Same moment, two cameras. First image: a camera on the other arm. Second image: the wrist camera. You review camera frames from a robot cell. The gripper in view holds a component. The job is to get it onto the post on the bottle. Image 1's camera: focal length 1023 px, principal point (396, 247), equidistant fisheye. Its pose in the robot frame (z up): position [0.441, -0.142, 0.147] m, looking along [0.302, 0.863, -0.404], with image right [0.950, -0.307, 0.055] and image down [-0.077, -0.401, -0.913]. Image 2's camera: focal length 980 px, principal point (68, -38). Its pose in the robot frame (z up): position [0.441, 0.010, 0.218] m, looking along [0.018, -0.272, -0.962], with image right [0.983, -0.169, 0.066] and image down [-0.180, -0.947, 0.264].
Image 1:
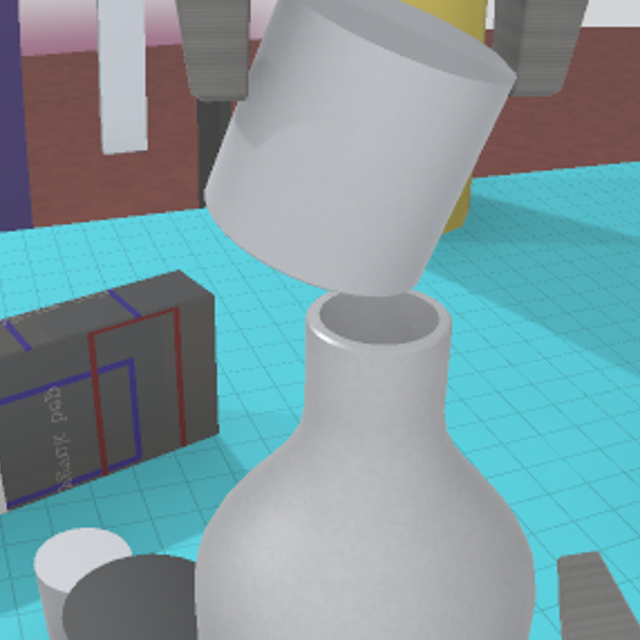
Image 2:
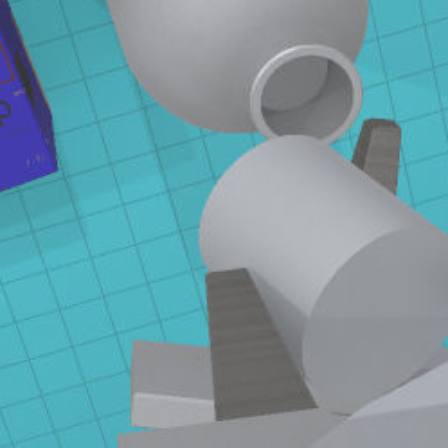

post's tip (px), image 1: (379, 315)
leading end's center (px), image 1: (313, 231)
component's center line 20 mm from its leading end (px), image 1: (397, 37)
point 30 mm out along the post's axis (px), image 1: (394, 40)
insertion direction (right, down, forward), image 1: [-0.06, 0.91, 0.40]
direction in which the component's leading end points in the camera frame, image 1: [-0.39, 0.83, 0.39]
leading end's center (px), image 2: (272, 211)
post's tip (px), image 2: (307, 99)
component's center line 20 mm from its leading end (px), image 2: (379, 309)
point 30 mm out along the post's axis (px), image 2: (391, 211)
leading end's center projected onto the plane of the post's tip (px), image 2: (246, 161)
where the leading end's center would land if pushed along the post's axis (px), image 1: (310, 359)
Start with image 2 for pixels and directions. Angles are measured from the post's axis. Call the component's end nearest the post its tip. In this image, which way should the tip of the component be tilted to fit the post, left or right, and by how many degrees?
Right, 19 degrees
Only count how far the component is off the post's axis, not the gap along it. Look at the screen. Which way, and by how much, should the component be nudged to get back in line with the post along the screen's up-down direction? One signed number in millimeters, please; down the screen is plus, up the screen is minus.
-9.0 mm
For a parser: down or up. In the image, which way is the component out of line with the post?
down
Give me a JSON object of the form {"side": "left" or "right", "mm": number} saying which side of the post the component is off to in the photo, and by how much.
{"side": "left", "mm": 8.0}
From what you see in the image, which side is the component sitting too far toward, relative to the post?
The left
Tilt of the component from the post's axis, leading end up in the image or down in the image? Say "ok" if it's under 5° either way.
ok
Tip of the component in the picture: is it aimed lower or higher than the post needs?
higher
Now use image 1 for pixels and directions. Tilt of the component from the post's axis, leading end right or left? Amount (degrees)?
left, 20°
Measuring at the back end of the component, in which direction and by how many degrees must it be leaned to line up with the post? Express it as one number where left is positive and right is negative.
+20°
